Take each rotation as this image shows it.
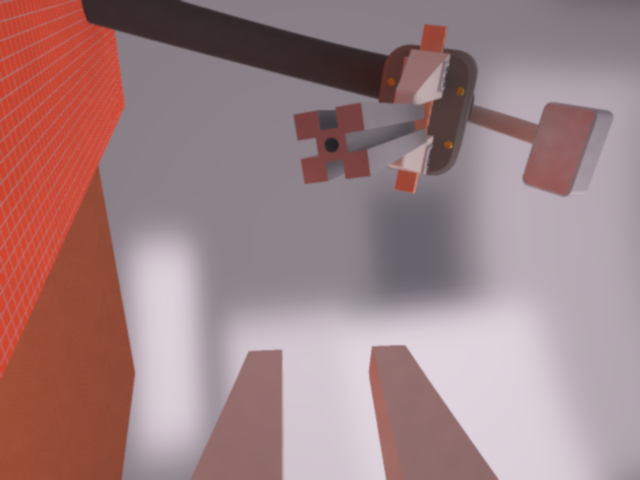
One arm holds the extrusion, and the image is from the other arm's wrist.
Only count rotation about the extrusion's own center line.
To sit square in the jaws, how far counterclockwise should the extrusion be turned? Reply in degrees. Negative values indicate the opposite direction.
-18
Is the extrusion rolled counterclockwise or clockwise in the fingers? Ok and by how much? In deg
counterclockwise, 18°
